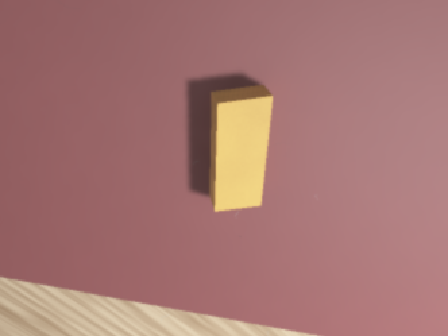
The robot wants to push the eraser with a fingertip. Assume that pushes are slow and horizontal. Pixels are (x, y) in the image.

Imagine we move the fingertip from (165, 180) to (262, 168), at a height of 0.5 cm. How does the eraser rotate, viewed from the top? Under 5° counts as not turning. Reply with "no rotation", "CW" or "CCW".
CCW
